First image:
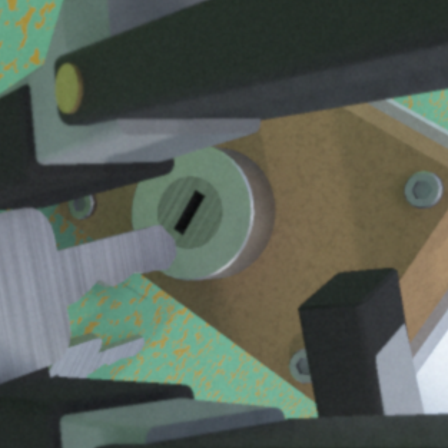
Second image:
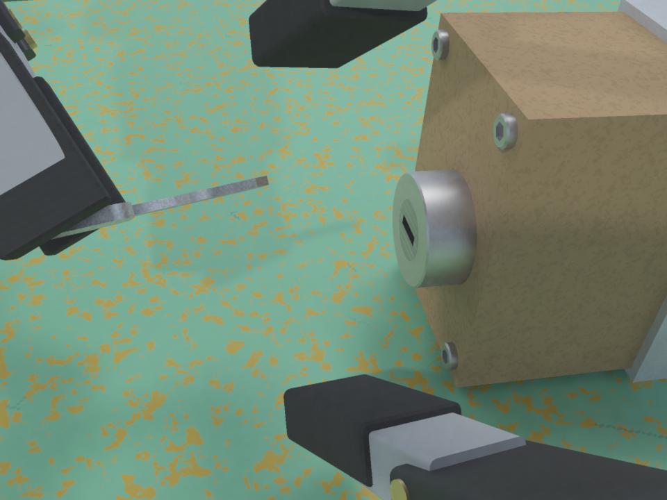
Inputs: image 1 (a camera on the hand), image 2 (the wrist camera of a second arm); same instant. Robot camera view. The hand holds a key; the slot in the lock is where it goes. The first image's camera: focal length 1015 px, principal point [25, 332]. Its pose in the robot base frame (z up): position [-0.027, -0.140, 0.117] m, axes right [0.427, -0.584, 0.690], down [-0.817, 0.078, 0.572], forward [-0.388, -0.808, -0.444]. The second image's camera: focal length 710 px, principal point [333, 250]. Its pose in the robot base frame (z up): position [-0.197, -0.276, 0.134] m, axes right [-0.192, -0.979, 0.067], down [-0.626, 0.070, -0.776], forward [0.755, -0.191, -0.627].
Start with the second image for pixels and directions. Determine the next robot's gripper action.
Swing the key's back end 10° toward the top of the picture and 9° away from the viewer, pivoting on its tip. Twist it 38° clockwise, as seen from its back end. Shift the key 12.8 mm toward the bottom of the picture and 7.5 mm away from the viewer. Then push it straight in.
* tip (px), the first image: [171, 247]
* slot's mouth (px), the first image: [189, 212]
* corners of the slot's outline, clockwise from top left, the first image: [195, 189], [205, 196], [183, 235], [173, 228]
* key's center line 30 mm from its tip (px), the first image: [48, 282]
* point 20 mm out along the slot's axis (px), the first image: [140, 210]
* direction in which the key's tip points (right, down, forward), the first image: [0.70, -0.23, 0.68]
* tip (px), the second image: [266, 180]
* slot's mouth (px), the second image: [408, 230]
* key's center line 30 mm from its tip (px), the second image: [123, 213]
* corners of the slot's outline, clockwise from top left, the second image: [403, 213], [414, 237], [413, 246], [402, 222]
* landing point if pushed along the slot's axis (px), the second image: [415, 173]
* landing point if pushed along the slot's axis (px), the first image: [251, 245]
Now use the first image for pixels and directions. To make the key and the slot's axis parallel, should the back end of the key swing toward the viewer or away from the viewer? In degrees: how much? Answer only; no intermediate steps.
toward, 9°
